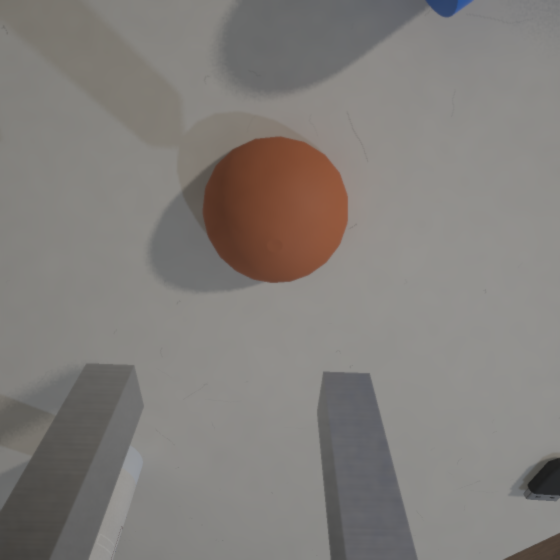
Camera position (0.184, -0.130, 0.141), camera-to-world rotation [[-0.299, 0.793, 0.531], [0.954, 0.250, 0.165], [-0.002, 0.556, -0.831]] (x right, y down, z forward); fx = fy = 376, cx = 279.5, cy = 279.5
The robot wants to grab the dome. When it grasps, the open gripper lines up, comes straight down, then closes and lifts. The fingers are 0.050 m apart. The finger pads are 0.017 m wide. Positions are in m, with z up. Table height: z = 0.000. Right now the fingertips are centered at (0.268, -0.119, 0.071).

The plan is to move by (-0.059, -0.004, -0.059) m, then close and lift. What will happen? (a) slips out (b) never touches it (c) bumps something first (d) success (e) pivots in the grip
b

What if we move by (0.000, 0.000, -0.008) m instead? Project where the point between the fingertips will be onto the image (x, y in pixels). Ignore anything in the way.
(233, 367)

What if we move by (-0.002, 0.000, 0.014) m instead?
(226, 428)

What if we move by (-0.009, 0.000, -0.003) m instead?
(238, 359)

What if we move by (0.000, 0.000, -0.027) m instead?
(239, 324)
